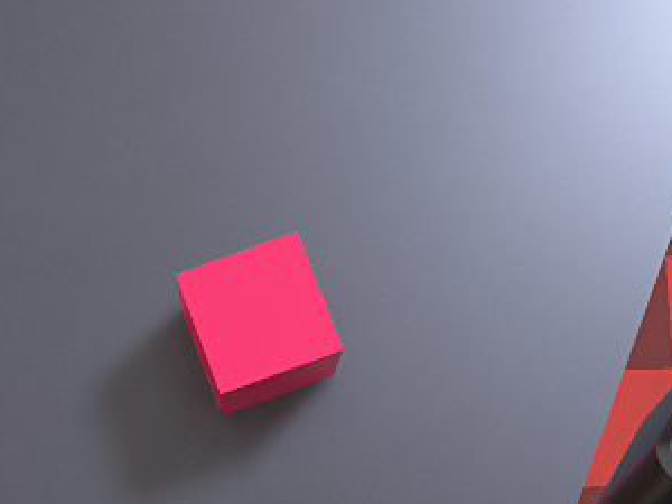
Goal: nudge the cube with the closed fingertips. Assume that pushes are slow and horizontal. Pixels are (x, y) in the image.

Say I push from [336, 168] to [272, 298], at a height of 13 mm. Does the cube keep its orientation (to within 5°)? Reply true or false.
true
